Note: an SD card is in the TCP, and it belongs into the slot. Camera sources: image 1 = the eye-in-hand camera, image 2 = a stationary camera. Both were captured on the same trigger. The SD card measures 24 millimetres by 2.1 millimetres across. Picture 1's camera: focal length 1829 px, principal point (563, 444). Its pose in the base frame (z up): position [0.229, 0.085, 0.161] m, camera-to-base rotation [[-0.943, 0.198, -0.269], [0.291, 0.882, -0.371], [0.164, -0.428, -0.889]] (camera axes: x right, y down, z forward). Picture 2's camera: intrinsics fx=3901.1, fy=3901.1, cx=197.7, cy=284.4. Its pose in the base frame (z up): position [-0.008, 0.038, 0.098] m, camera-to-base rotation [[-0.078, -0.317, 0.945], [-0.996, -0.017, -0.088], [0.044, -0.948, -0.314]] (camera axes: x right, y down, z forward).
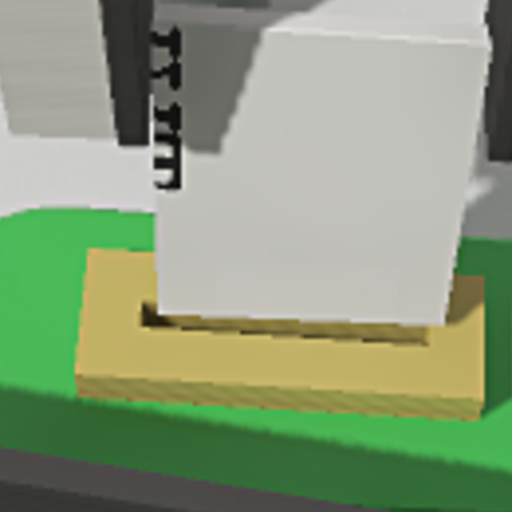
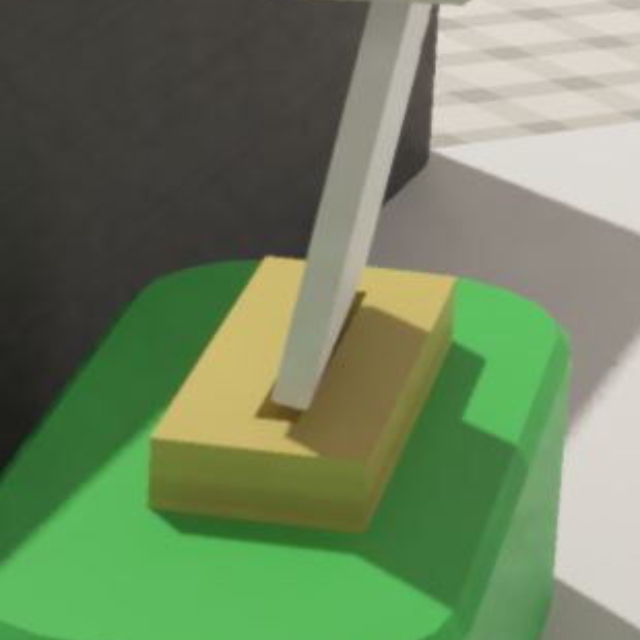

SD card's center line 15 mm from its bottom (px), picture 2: (379, 99)
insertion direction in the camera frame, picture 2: [-0.04, 0.95, 0.31]
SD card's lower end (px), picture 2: (318, 337)
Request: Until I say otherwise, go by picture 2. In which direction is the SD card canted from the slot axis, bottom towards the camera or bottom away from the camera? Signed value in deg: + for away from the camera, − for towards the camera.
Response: 2
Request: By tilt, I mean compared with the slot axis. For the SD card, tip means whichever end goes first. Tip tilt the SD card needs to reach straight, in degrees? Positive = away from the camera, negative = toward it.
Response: -2°
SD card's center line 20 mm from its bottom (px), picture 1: (315, 143)
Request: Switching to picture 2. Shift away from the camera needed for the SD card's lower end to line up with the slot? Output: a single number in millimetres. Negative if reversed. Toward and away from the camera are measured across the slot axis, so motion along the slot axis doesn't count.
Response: 1.3
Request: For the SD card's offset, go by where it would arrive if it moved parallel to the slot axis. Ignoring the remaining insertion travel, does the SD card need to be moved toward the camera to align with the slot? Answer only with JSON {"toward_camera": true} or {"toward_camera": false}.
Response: {"toward_camera": false}
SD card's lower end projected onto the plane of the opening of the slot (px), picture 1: (302, 320)
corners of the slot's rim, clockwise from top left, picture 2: (328, 287), (367, 291), (296, 422), (253, 418)
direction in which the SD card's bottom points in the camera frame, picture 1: [-0.16, 0.59, 0.79]
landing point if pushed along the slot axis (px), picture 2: (317, 359)
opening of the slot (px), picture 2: (313, 351)
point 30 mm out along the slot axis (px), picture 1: (298, 117)
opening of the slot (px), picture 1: (286, 323)
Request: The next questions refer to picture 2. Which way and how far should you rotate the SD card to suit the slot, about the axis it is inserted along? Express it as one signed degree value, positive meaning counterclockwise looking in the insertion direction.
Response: -2°
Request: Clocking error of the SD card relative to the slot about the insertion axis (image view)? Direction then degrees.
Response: CCW 2 deg
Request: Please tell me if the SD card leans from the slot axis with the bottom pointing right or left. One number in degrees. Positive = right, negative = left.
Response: -10
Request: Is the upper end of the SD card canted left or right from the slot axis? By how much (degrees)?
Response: 10 deg right
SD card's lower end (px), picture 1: (302, 312)
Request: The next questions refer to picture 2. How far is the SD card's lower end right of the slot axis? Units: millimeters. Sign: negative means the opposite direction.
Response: 0.3
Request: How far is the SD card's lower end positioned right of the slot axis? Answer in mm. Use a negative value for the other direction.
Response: 0.3
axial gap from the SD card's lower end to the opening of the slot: 1.4 mm
